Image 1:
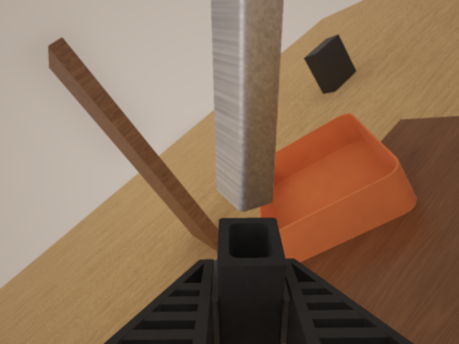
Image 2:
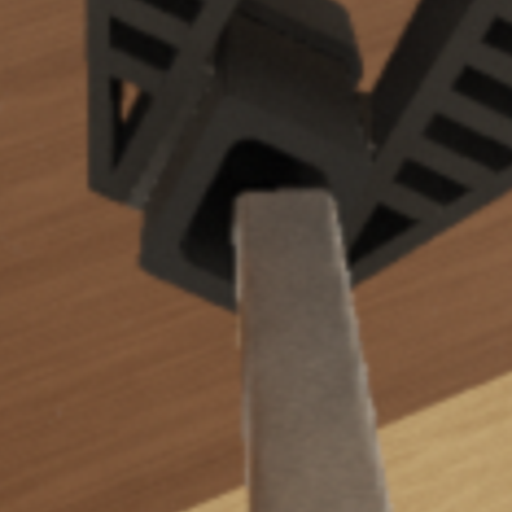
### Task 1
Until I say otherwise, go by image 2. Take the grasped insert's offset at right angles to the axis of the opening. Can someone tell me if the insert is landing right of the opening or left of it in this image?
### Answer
It's landing right of it.
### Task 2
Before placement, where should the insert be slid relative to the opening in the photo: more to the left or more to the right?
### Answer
It should be slid more to the left.
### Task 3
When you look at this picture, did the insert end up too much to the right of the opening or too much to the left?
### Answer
right
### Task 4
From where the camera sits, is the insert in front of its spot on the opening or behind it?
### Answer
in front
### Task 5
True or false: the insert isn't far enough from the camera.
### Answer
True
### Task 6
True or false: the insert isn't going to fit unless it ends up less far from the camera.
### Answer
False
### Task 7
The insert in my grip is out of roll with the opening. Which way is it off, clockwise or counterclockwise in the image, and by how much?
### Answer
Counterclockwise, by 29°.
